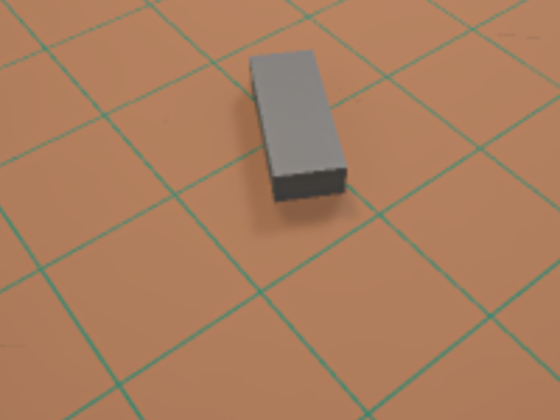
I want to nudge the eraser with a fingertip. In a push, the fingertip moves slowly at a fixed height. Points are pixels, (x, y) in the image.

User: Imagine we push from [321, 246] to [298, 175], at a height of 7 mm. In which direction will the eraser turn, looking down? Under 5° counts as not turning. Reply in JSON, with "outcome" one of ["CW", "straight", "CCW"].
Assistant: {"outcome": "straight"}
